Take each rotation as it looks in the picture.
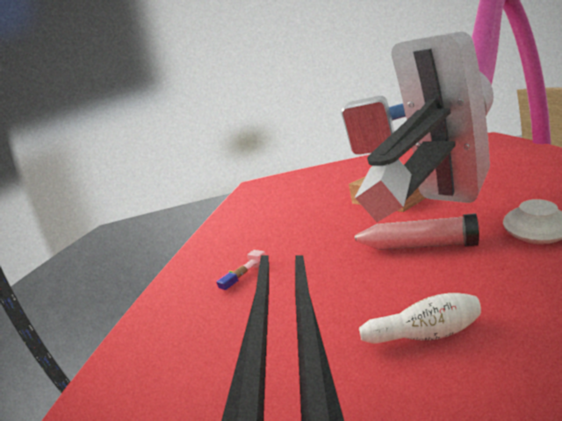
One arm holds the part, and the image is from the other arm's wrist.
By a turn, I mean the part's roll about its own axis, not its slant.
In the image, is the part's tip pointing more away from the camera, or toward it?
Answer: Toward
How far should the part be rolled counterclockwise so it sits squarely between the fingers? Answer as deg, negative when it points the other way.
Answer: -30
